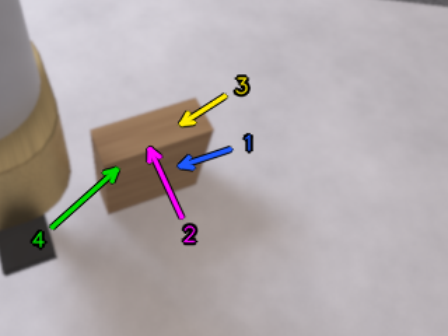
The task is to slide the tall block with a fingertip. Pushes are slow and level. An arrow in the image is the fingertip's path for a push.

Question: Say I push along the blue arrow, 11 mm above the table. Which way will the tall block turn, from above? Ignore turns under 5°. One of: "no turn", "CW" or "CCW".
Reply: no turn
